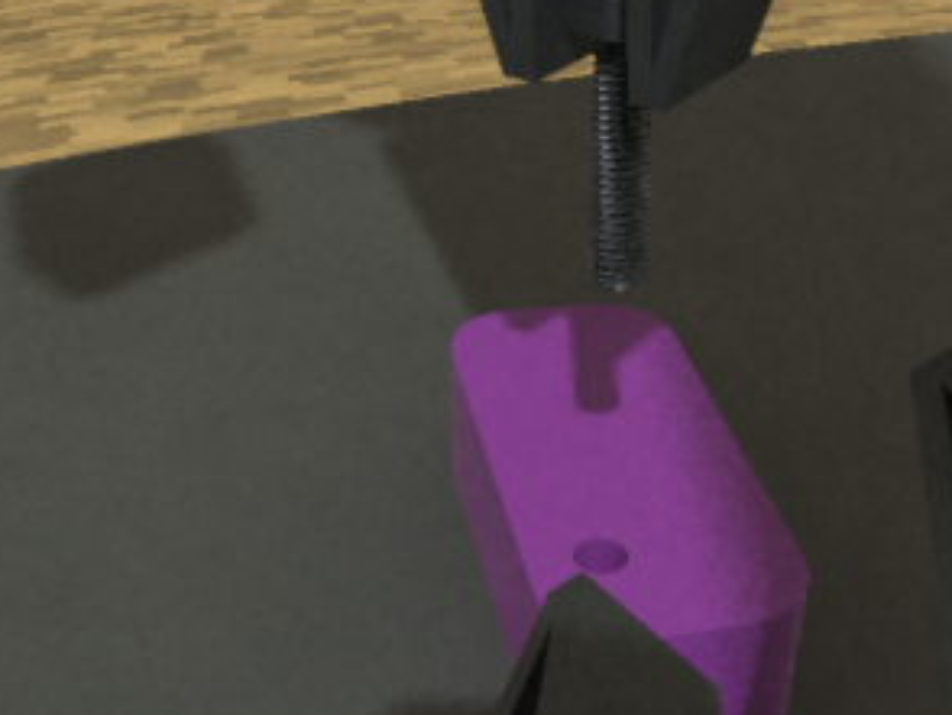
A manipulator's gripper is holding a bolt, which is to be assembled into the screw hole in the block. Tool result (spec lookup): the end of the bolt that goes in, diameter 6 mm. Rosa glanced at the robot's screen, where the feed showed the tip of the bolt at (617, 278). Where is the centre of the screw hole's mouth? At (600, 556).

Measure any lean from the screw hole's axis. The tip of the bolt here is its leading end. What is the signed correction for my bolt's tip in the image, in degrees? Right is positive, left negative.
-2.0°
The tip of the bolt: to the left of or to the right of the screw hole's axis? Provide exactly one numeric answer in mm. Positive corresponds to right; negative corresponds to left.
0
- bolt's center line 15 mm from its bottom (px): (621, 138)
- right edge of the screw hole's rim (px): (628, 557)
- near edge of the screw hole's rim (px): (599, 573)
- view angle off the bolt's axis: 62.9°
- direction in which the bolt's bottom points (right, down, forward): [-0.05, 0.87, 0.49]
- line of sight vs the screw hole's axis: 51.4°
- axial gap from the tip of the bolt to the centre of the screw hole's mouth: 36 mm
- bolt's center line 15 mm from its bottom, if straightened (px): (626, 140)
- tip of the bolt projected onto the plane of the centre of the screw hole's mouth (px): (599, 558)
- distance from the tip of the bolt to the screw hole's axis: 1 mm
